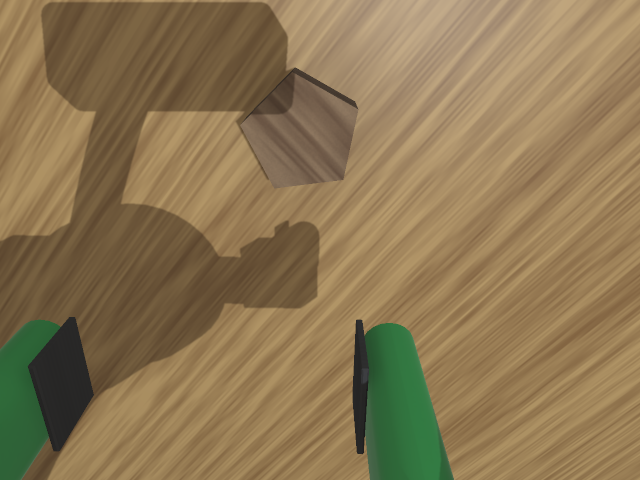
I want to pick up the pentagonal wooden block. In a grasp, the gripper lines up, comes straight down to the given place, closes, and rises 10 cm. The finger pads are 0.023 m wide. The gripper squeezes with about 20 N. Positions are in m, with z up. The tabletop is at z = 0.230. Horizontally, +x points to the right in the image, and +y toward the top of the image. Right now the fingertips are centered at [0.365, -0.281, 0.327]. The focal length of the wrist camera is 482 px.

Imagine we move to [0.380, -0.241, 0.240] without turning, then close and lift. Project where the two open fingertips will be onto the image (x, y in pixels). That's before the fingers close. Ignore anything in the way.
[207, 122] and [382, 124]

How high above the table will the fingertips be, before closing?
0.010 m

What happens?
It's held firmly, and lifts cleanly.
